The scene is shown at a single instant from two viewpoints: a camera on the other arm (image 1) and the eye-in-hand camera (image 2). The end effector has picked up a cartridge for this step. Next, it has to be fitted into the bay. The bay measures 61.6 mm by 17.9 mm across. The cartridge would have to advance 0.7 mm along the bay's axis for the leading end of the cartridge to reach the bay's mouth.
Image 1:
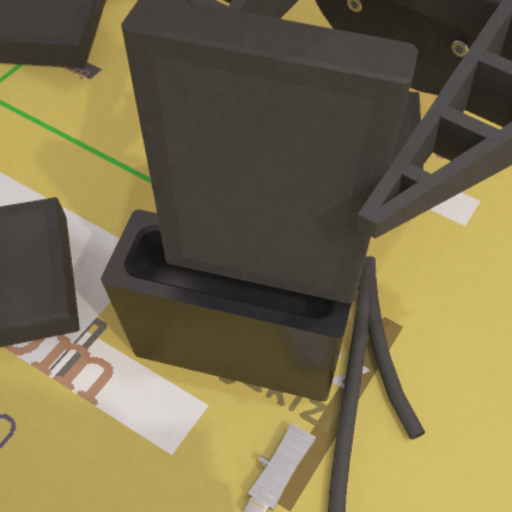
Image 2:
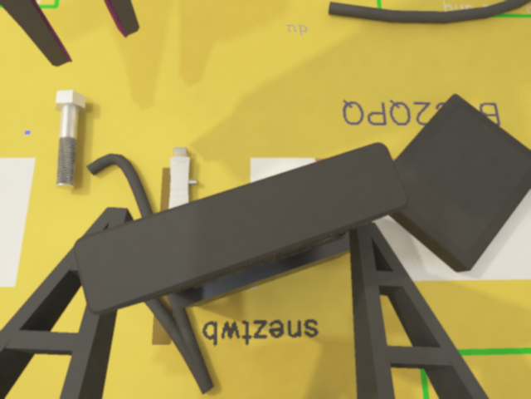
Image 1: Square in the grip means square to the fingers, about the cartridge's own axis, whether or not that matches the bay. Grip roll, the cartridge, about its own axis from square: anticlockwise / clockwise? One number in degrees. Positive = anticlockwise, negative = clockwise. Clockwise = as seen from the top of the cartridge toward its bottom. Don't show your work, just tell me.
21.9

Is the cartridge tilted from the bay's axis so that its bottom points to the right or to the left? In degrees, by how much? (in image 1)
left, 1.6°

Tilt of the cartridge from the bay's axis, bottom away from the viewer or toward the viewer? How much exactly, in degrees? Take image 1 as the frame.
toward, 3.9°

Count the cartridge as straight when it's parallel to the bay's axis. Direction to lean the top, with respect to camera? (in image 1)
Toward the camera.

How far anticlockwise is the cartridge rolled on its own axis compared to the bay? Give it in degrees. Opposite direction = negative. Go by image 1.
0.6
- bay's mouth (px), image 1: [233, 270]
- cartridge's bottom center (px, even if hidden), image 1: [263, 268]
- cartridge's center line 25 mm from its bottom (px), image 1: [265, 205]
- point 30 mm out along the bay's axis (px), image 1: [226, 199]
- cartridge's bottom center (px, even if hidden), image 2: [243, 248]
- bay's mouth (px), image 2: [264, 234]
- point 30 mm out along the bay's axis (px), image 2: [269, 215]
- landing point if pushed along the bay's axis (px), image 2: [243, 249]
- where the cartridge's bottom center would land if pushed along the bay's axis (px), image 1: [263, 269]

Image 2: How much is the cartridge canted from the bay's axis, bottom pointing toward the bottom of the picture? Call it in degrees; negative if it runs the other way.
-4.1

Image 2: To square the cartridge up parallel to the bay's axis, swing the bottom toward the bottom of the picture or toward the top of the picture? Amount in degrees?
down, 4.1°

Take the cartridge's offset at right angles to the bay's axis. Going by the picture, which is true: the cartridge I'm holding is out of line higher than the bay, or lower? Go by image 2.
lower

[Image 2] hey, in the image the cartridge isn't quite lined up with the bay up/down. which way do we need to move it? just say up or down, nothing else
up
